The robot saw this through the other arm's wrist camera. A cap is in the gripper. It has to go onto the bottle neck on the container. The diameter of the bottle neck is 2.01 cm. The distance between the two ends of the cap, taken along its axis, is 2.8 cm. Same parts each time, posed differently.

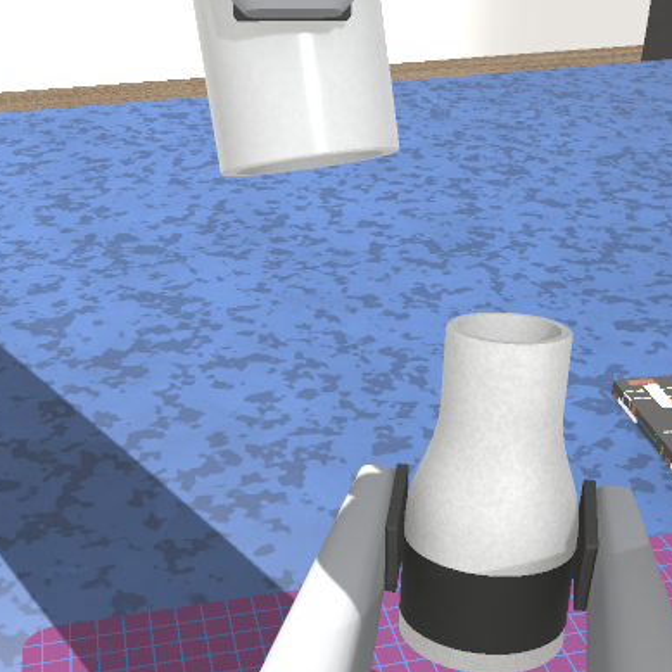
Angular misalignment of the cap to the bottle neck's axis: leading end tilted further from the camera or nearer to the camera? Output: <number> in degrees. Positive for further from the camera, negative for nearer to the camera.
-9
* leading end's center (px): (310, 163)
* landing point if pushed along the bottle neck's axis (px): (308, 324)

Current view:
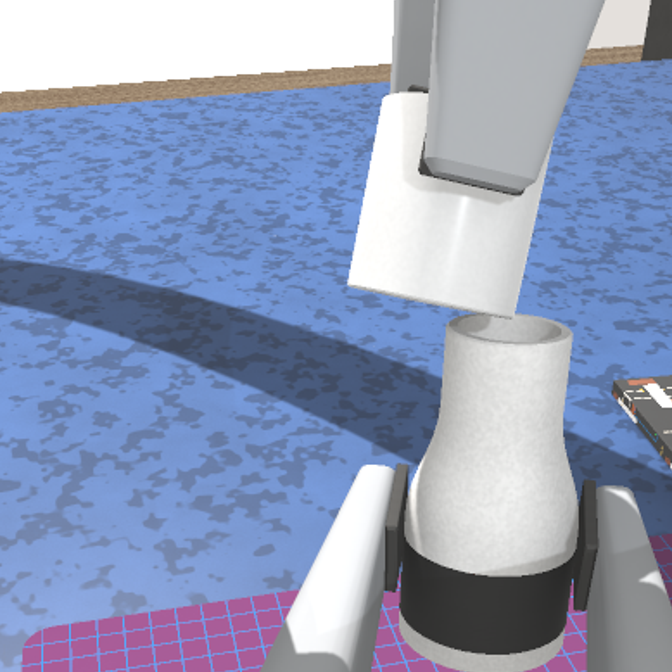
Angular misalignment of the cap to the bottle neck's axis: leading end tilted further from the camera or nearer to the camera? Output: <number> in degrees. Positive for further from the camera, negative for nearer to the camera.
-15
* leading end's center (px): (430, 302)
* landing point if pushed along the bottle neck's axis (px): (428, 326)

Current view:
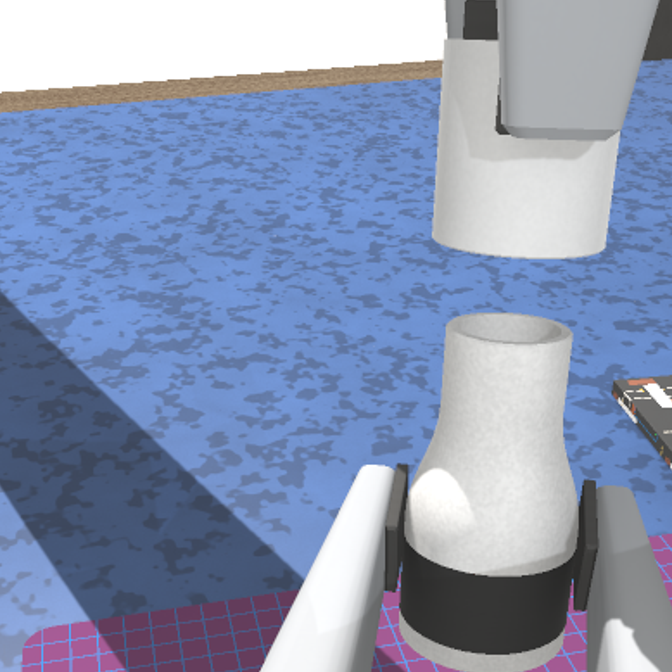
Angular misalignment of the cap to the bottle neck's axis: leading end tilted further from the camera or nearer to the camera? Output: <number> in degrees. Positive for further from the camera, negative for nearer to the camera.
0
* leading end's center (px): (517, 242)
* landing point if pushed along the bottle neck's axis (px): (509, 327)

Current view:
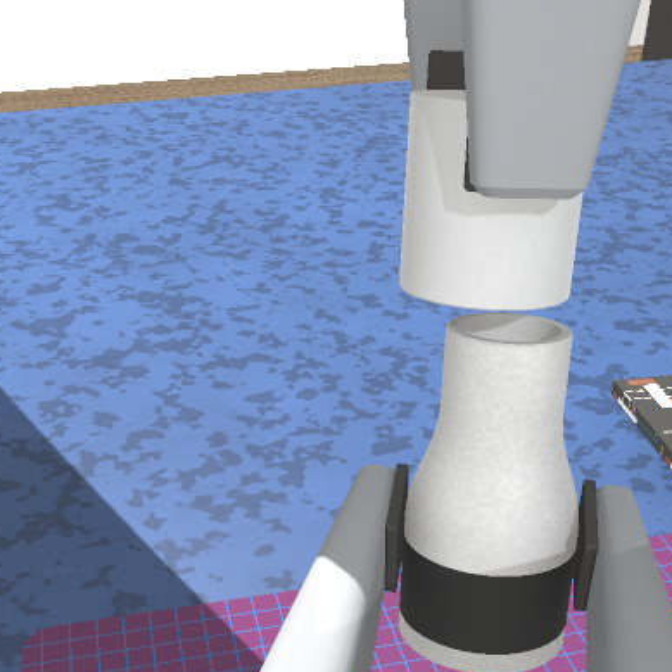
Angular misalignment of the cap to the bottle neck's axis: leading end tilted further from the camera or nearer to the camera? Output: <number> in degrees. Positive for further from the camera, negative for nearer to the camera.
0
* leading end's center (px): (483, 289)
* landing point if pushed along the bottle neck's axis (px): (480, 327)

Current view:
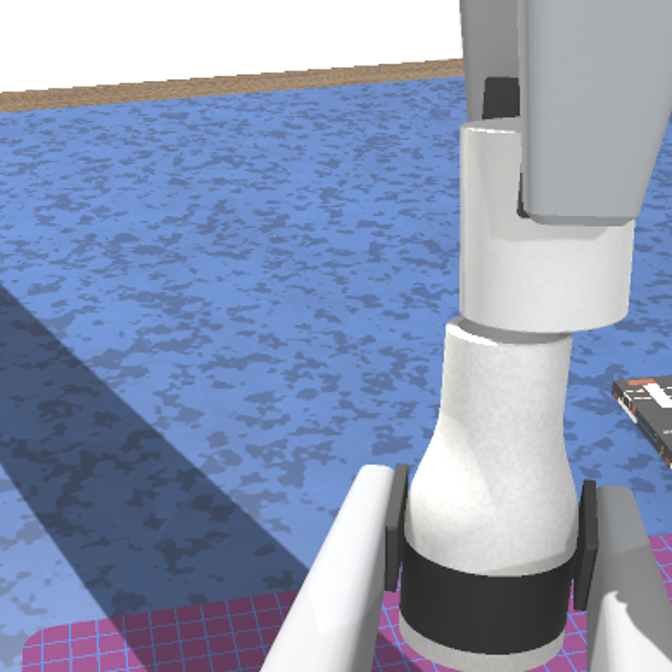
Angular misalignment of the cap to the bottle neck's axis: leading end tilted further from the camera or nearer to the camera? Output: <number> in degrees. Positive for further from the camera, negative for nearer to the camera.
1
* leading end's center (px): (542, 310)
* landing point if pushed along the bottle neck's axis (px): (540, 326)

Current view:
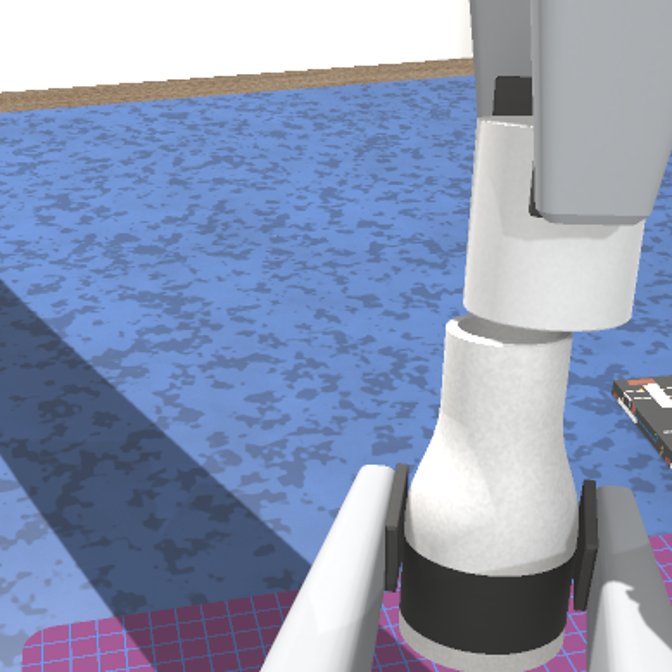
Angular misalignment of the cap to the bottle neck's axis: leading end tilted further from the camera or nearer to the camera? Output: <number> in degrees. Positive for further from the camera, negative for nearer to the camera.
0
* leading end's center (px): (546, 310)
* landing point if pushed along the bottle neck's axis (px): (544, 327)

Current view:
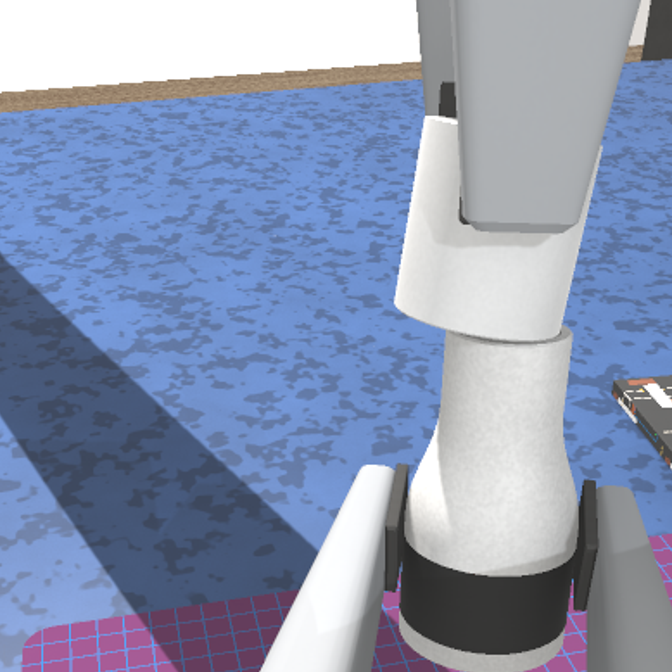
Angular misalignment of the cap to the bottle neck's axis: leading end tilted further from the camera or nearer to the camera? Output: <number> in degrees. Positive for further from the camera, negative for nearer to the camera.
-2
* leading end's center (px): (476, 317)
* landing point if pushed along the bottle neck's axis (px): (475, 327)

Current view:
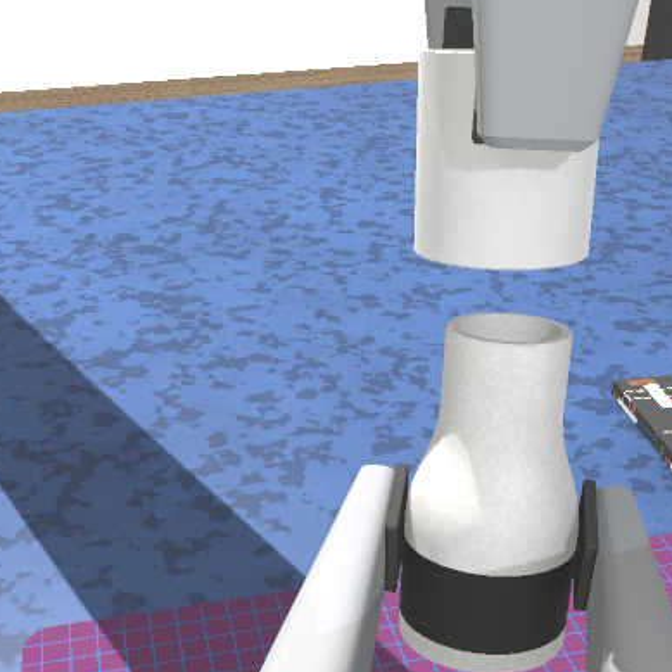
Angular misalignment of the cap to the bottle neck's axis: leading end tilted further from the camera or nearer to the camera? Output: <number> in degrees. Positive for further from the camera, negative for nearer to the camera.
1
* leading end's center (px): (500, 251)
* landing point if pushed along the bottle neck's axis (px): (493, 329)
